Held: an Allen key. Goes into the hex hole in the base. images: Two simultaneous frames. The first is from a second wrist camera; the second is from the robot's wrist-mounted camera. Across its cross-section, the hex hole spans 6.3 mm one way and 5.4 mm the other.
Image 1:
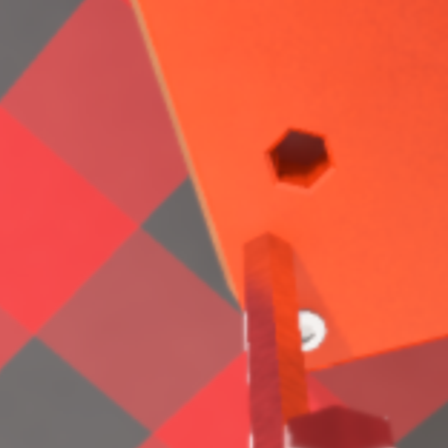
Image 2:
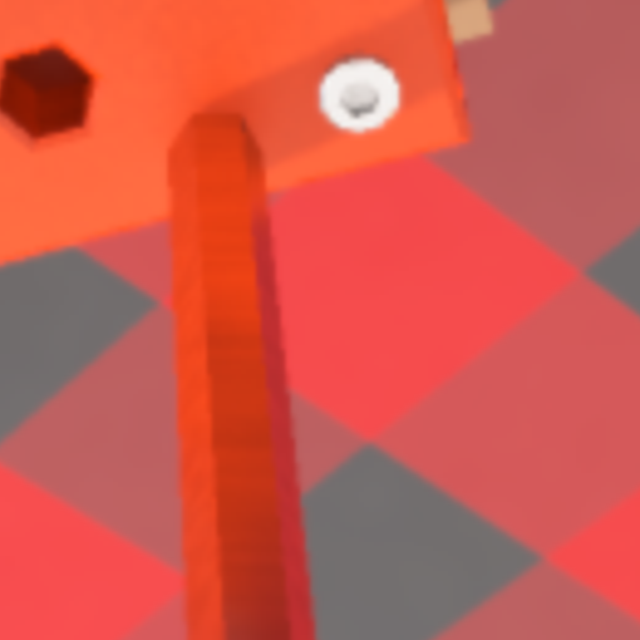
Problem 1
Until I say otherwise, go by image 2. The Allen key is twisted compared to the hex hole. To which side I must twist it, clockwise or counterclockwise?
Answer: Counterclockwise
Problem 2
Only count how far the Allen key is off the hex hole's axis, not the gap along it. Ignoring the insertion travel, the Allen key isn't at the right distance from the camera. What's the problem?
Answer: It's too far from the camera.
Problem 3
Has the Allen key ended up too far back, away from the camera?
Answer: Yes
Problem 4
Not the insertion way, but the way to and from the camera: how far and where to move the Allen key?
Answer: 3.0 mm closer to the camera
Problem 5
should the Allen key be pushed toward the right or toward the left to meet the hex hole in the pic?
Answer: toward the left
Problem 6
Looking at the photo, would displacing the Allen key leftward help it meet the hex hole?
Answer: Yes
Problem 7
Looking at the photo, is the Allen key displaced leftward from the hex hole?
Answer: No
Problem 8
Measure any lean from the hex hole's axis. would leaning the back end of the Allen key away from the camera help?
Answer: yes
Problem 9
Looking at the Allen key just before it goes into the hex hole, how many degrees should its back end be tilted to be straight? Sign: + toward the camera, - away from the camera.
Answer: -3°
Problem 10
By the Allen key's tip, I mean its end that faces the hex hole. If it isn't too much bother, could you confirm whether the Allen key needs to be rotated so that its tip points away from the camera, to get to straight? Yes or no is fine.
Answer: No
